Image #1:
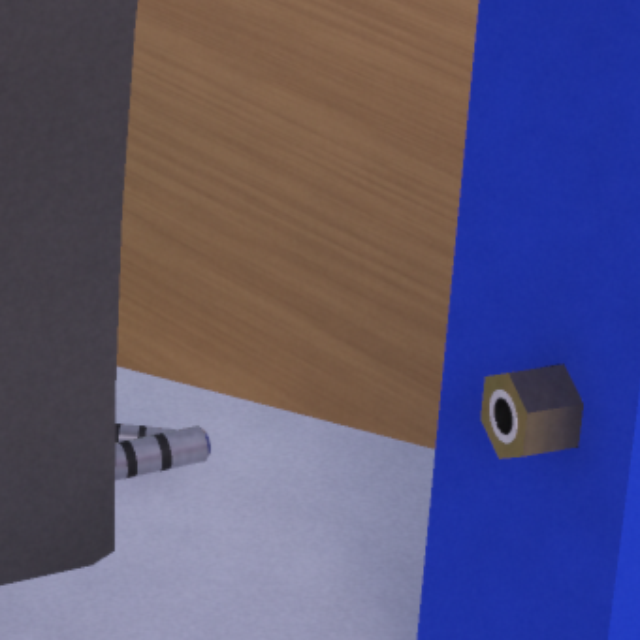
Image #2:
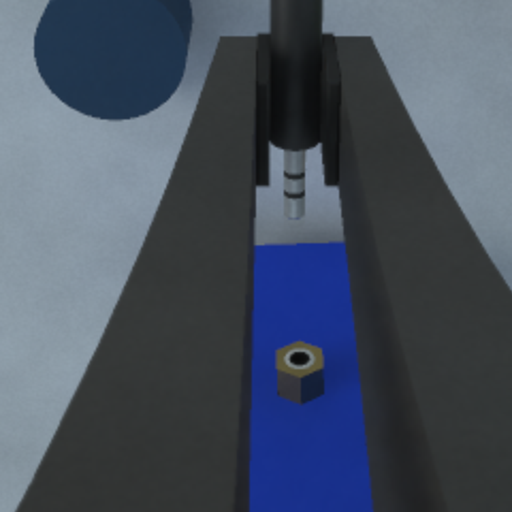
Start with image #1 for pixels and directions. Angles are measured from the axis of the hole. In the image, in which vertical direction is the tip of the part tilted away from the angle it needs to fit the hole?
Up

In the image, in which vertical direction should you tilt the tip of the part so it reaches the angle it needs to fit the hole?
Down

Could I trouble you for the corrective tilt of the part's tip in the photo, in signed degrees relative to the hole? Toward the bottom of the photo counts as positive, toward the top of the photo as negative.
+3°

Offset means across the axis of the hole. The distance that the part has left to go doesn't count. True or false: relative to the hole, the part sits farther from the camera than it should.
False

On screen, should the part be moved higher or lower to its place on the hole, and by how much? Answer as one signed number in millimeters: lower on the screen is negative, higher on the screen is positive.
-2.2 mm

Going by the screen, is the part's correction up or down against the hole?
The correction is down on the screen.

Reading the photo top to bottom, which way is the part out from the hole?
Toward the top
